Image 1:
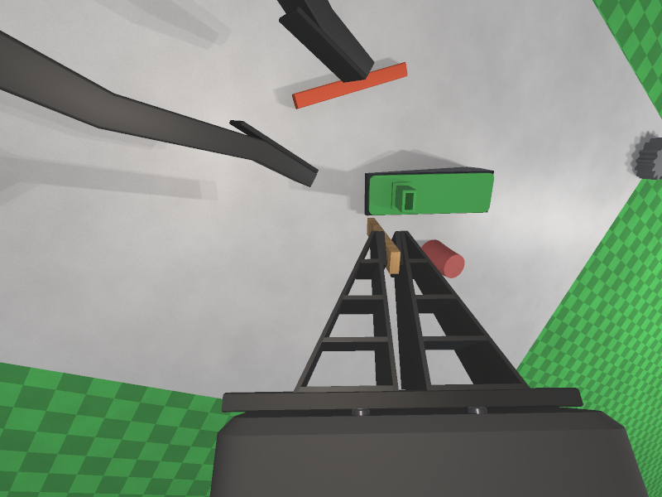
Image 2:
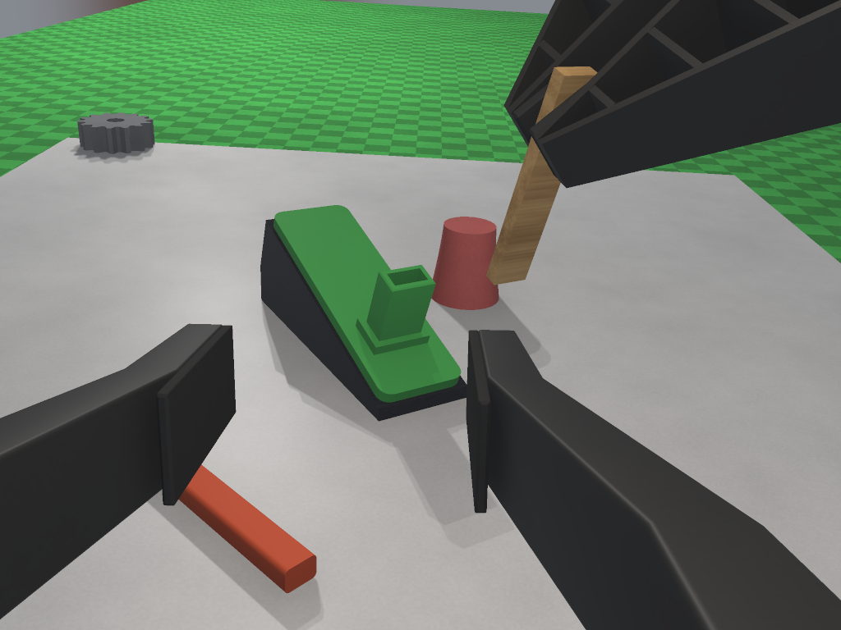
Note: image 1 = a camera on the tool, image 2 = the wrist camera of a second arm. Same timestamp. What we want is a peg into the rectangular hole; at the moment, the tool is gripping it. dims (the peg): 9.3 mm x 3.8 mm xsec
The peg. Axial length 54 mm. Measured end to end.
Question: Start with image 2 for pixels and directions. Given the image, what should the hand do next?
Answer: Shift the peg 24 mm left and 14 mm to the far side. Then push it straight in.
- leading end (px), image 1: [370, 225]
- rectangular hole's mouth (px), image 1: [409, 201]
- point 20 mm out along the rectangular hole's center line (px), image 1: [418, 208]
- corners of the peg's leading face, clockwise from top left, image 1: [367, 217], [374, 217], [373, 233], [366, 233]
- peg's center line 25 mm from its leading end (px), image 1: [379, 239]
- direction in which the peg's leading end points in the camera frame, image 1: [-0.06, -0.34, 0.94]
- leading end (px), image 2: [505, 277]
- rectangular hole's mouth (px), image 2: [407, 276]
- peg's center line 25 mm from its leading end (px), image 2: [535, 191]
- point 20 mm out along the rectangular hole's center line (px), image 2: [423, 218]
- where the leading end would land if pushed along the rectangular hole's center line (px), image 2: [483, 335]
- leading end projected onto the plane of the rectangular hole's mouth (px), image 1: [365, 217]
